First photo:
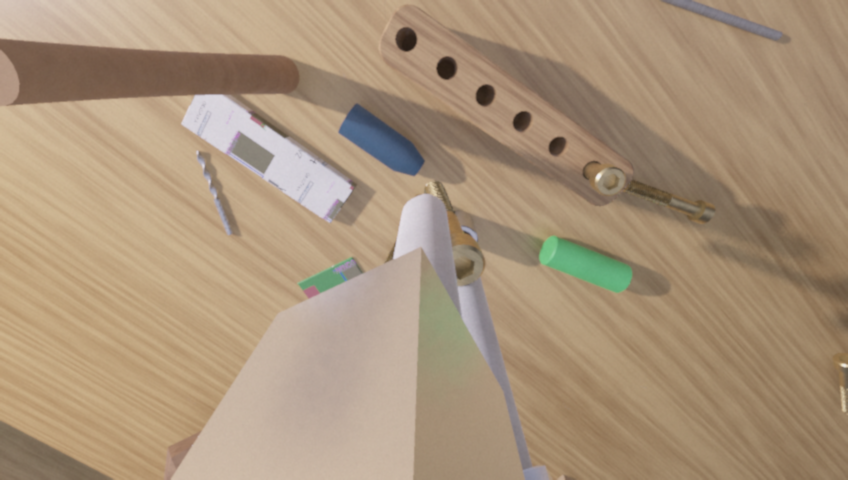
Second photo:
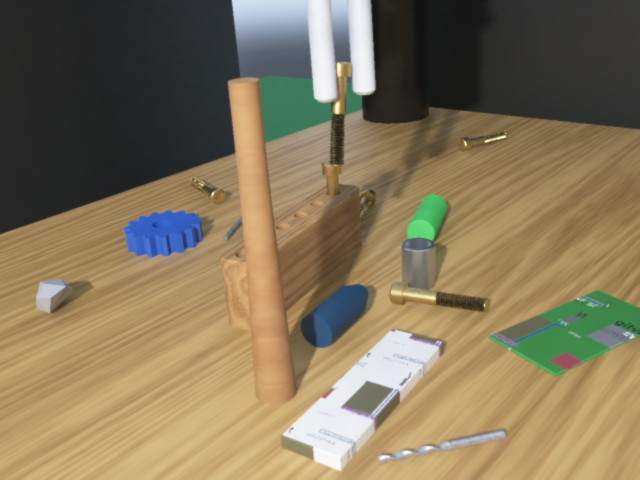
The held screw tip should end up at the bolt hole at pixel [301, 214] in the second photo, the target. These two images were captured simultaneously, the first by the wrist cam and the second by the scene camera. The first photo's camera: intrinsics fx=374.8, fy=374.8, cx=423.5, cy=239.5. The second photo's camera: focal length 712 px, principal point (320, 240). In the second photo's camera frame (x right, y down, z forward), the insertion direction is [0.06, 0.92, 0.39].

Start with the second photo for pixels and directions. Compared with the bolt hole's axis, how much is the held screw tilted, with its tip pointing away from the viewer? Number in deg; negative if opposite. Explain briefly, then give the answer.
If it were straight, the held screw would be seen about 73° from end-on
It's seen about 82° from end-on
Its rear end leans 82 - 73 = 9° away from the viewer, so its tip points toward the viewer
Final answer: -9

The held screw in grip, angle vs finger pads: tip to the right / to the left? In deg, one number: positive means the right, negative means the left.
-9

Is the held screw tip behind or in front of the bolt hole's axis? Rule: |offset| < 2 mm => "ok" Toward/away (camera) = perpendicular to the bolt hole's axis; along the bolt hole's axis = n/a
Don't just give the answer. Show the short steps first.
The second photo: tip at (336, 164), bolt hole at (301, 214)
The first photo: tip at (434, 190), bolt hole at (523, 121)
Let g be the gap along the axis, d the offset away from the second photo's camera, and s the offset to the right in the second photo
s ≈ 21.4 mm
In the second photo it looks 24.6 mm out along the axis: 0.94 g + 0.35 d - 0.01 s = 24.6
In the first photo it looks -15.5 mm out along the axis: 0.23 g + 0.89 d + 0.4 s = -15.5
Solving: g = 40.3 mm, d = -37.5 mm
Final answer: in front

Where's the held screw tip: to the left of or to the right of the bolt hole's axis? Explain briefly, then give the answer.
Tip at (336, 164), bolt hole at (301, 214)
Gap along the axis ≈ 40.7 mm
Pushed straight in, it lands at (340, 236)
Its miss has a component of 37.6 px to the right
Scale that way ≈ 1.76 px/mm
Offset = 37.6 / 1.76 = 21.4 mm
Final answer: right
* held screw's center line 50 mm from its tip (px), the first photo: (460, 263)
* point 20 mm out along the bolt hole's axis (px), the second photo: (298, 182)
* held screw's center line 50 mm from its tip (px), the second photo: (339, 66)
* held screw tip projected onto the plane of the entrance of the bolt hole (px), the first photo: (435, 166)

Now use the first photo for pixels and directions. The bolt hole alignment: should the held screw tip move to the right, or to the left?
right

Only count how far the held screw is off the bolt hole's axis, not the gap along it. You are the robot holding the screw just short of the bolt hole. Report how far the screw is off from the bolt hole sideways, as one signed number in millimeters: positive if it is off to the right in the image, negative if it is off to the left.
-38.5 mm
